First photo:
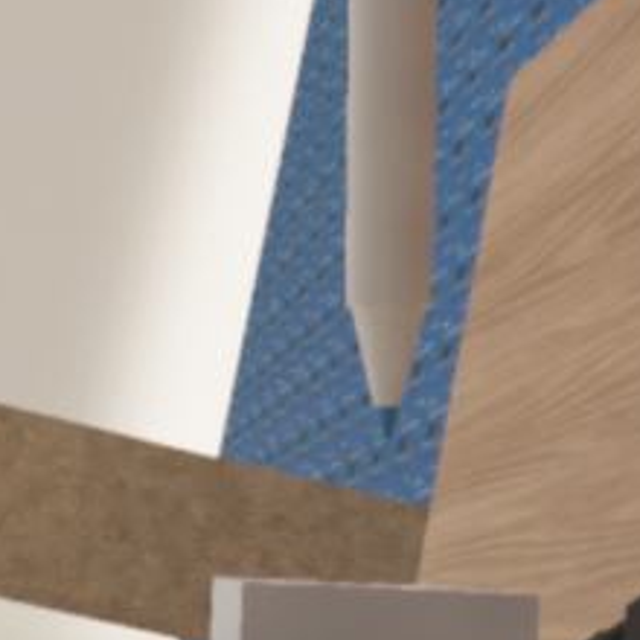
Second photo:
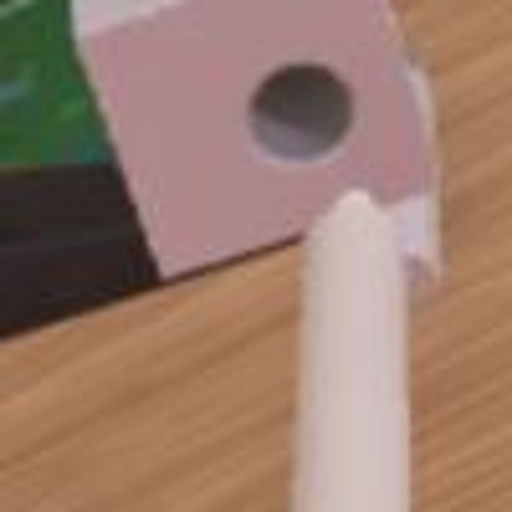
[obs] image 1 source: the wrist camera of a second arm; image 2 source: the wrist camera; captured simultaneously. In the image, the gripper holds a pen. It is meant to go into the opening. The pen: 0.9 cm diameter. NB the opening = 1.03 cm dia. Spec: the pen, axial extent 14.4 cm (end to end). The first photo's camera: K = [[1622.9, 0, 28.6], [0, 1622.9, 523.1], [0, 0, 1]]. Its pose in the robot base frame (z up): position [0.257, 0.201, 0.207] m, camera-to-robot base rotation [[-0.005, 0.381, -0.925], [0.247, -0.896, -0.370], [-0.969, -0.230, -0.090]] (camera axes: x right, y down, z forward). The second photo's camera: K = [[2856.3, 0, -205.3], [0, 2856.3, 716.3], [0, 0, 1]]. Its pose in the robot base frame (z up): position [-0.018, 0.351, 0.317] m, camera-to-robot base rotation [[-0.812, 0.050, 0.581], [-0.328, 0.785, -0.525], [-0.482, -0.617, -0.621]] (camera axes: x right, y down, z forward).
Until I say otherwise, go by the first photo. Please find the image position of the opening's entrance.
(370, 584)
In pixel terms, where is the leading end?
(386, 439)
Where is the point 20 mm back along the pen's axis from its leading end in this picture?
(389, 251)
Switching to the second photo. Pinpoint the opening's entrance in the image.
(300, 116)
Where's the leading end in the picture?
(355, 186)
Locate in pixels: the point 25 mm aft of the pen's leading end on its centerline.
(353, 304)
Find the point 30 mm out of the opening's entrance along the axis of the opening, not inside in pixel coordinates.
(328, 249)
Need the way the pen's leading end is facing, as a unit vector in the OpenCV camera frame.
[0.17, -0.56, 0.81]
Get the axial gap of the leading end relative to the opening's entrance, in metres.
0.0157
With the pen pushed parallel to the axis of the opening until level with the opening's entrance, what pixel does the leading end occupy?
(340, 119)
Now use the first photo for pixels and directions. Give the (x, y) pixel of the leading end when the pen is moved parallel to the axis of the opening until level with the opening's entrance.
(380, 584)
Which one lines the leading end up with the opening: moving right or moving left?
left
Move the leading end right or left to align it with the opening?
left
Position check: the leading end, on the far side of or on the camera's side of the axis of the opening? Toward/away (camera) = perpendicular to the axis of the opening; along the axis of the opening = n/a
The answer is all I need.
far side
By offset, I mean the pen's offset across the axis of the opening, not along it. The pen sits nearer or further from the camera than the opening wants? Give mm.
Further, 3.8 mm.
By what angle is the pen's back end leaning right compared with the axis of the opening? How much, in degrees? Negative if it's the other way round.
-1
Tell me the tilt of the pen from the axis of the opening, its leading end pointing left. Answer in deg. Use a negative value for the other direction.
-1
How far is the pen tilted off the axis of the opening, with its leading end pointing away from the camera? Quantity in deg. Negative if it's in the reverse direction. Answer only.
+6
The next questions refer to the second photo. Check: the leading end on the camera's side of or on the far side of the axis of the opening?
far side
